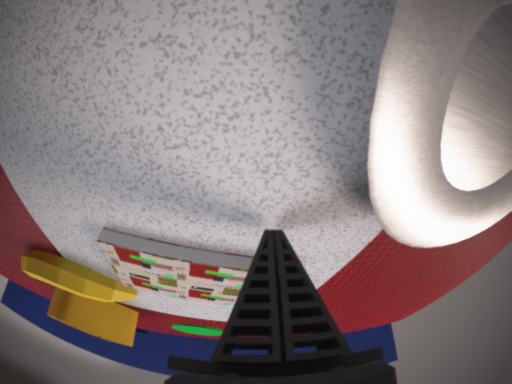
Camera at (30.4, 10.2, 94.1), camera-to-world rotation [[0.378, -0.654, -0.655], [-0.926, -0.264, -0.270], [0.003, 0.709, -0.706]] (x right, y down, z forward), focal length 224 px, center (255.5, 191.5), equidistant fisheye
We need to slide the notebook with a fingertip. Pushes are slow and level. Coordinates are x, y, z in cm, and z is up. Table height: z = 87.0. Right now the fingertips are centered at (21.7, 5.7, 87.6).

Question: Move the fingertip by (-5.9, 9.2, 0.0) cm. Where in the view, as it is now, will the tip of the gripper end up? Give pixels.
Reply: (112, 245)

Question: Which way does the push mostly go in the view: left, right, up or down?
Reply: left

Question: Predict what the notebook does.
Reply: It slides, and turns counterclockwise by about 10° (seen from above).

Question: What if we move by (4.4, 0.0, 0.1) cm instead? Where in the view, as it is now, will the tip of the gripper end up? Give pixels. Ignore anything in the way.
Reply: (320, 177)

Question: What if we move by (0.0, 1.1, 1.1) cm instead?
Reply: (252, 249)
